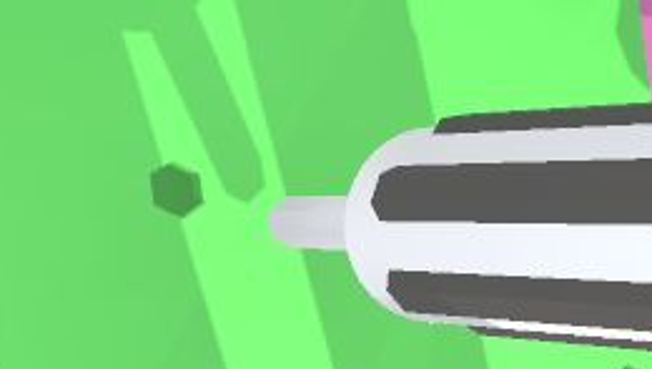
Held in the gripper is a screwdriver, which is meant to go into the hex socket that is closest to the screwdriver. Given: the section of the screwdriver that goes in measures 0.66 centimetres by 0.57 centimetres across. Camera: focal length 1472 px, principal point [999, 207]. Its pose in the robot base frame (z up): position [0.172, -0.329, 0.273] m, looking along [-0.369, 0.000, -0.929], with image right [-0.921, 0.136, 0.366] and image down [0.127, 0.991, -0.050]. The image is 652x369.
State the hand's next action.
Tilt the screwdriver's back end 5 deg up in the image and 9 deg farther from the camera, pivoting on its tip. Move the screwdriver 7 mm up in the image and 9 mm closer to the camera. Then push it straight in.

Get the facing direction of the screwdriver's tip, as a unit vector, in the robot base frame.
[0.51, -0.11, -0.85]

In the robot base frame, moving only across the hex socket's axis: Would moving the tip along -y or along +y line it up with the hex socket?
-y

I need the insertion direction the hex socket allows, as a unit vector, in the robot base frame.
[0.63, 0.00, -0.78]

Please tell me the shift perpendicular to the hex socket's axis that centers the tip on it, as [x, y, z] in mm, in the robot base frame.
[7.7, -5.7, 6.2]

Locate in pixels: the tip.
[289, 222]

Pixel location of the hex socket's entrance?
[178, 188]

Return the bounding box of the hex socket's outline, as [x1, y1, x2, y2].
[152, 161, 204, 215]

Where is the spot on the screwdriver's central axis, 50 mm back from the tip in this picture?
[526, 225]

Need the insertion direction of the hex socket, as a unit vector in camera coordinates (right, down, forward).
[-0.86, 0.12, 0.49]

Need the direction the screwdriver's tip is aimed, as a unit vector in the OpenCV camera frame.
[-0.80, 0.00, 0.60]

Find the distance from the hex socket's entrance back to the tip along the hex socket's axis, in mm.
6 mm

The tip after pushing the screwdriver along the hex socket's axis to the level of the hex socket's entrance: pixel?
[259, 227]
